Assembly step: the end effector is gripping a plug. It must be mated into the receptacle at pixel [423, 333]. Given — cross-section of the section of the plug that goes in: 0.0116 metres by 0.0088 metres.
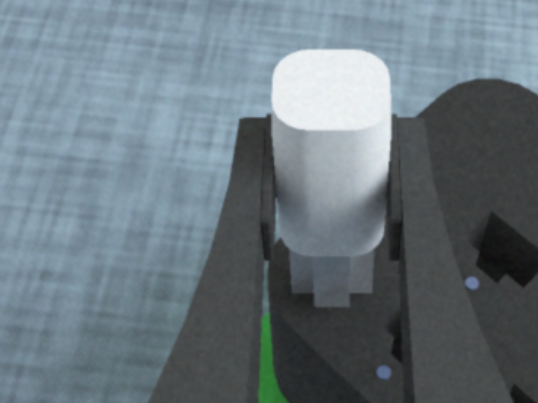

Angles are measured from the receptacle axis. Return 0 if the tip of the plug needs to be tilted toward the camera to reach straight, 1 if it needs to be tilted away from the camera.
1
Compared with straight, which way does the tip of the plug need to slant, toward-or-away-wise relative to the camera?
Away from the camera
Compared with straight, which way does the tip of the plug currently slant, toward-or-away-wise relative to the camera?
Toward the camera
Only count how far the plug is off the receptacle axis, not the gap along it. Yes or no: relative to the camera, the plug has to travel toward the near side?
Yes
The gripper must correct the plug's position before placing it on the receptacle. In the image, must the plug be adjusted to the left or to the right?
To the right
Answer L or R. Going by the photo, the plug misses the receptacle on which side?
L
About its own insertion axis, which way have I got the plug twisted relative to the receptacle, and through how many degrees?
Counterclockwise, through 44 degrees.
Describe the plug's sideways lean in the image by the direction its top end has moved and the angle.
Left, 2°
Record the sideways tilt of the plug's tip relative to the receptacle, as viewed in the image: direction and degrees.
Right, 2°
